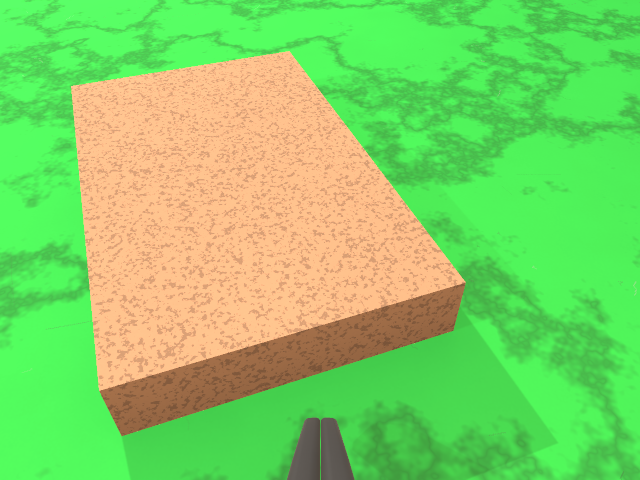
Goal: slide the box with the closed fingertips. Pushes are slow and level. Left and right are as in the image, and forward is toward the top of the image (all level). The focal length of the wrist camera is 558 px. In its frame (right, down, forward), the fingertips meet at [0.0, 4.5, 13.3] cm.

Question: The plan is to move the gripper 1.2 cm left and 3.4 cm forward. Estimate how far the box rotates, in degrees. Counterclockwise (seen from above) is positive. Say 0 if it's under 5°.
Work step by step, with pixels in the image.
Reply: The push goes from [320, 429] to [278, 317].
In the image, it goes mostly up.
The center of mass is at [229, 187].
The push's line passes through the center of mass.
Pushing up, through the center of mass, slides it with almost no turn.
Answer: 0

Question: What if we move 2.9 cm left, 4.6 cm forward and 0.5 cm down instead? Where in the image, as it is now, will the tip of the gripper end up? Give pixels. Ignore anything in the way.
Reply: [224, 297]
